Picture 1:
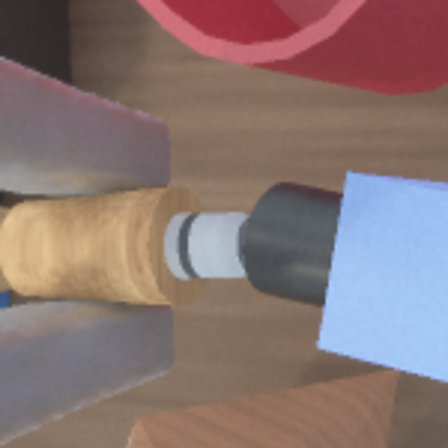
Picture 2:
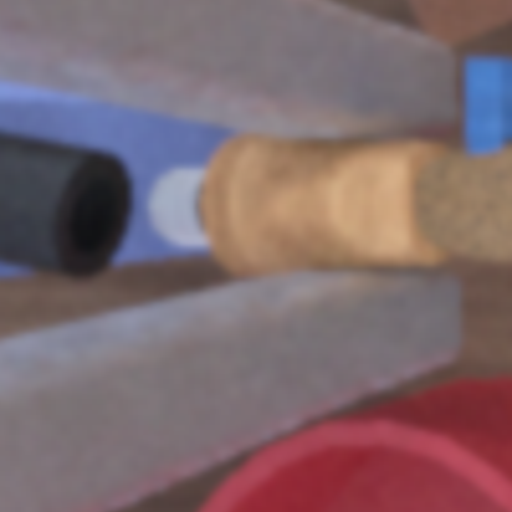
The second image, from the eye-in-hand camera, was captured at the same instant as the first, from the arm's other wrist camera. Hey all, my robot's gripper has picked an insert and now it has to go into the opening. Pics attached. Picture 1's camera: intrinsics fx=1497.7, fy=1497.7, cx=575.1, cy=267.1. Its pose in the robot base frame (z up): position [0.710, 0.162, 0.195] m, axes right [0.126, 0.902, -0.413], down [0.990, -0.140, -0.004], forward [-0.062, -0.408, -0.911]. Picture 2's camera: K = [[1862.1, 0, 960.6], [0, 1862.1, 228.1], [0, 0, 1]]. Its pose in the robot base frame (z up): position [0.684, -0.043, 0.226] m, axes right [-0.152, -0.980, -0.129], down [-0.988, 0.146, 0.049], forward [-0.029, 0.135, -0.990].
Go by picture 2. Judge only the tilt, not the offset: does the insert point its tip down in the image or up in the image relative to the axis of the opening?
Down
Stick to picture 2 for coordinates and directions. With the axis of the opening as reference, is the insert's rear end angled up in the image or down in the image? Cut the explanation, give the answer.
Up
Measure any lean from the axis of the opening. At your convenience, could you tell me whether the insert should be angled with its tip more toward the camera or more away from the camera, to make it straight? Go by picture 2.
Toward
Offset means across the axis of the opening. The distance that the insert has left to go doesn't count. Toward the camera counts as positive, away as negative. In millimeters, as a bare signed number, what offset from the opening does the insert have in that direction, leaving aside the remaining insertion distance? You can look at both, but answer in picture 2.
-2.7
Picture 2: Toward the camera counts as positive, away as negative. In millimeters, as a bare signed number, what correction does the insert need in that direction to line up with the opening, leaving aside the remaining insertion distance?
2.7
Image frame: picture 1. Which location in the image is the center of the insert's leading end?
(250, 245)
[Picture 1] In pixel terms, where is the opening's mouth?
(279, 238)
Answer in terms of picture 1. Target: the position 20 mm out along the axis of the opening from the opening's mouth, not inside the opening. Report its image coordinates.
(140, 206)
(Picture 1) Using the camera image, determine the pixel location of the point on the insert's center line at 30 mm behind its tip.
(25, 248)
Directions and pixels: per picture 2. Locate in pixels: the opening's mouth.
(94, 215)
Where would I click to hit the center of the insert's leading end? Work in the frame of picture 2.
(171, 207)
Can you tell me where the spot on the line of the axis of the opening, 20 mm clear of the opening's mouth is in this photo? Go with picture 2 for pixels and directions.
(286, 253)
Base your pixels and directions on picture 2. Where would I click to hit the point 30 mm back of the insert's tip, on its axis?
(440, 202)
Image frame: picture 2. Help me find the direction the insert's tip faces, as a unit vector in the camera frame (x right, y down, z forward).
[-0.96, 0.01, 0.27]
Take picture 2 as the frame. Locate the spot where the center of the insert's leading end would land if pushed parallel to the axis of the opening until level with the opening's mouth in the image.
(115, 196)
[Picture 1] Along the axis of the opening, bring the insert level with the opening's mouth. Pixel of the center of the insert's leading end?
(292, 254)
